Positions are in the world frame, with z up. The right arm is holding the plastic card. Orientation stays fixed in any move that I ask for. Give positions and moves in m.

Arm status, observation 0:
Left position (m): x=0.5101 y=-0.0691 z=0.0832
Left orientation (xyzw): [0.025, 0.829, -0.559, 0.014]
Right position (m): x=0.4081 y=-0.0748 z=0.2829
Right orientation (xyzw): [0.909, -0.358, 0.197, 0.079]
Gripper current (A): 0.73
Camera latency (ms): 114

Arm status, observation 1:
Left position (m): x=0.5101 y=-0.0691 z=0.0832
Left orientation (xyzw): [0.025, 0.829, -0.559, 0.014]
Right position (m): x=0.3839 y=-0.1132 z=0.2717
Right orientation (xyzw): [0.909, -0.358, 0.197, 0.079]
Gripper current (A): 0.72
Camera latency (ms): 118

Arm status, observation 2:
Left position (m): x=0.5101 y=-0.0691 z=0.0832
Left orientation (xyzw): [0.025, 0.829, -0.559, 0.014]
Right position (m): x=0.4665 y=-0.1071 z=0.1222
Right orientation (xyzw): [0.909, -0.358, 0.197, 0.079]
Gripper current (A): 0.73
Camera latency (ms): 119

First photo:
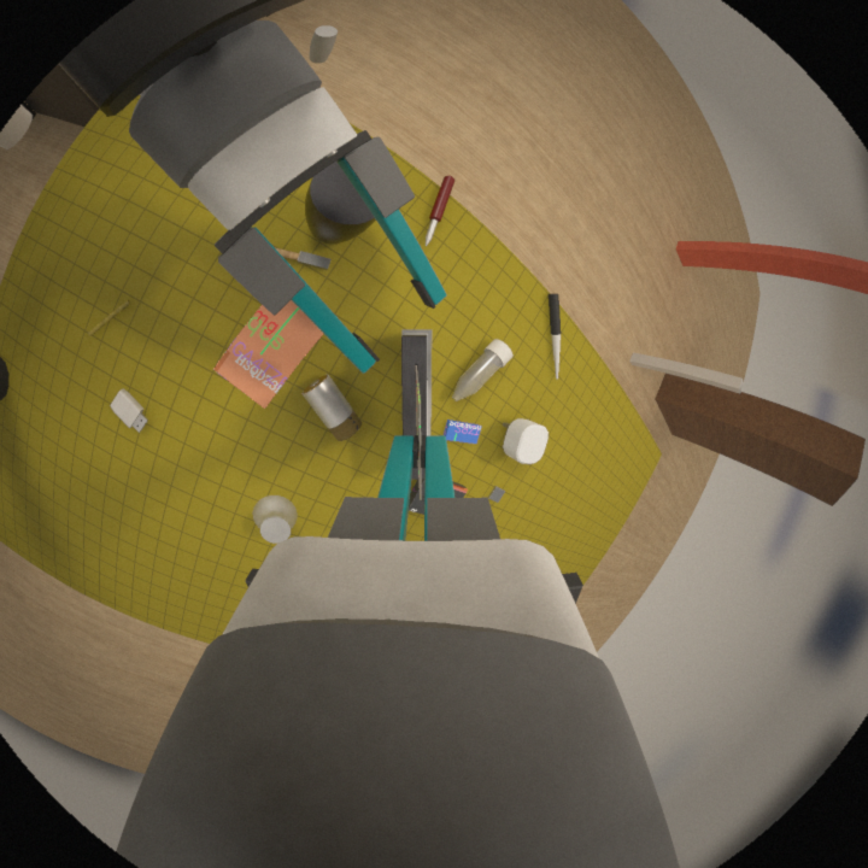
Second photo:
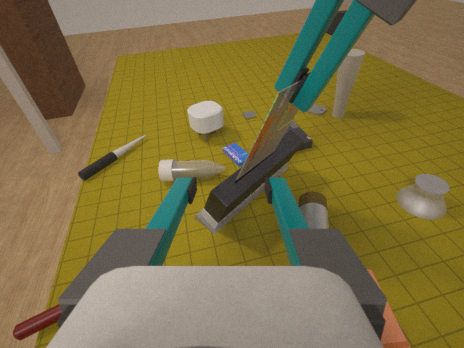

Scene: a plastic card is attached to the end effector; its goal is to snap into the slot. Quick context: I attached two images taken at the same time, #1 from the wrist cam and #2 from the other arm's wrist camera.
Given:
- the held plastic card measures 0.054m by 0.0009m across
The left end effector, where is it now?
x=0.5101 y=-0.0691 z=0.0832
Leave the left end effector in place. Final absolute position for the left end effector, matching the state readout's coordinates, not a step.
x=0.5101 y=-0.0691 z=0.0832
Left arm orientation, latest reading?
[0.025, 0.829, -0.559, 0.014]
